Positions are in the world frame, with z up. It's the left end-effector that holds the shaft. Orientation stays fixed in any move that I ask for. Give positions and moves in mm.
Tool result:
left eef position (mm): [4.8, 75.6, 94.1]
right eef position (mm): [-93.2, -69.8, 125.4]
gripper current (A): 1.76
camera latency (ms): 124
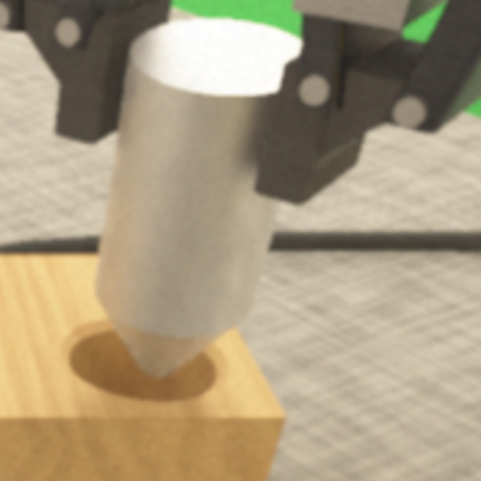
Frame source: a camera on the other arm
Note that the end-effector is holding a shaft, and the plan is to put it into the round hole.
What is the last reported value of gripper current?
1.76 A
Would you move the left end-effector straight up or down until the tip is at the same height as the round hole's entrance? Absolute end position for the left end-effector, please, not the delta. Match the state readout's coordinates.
[4.8, 75.6, 92.0]
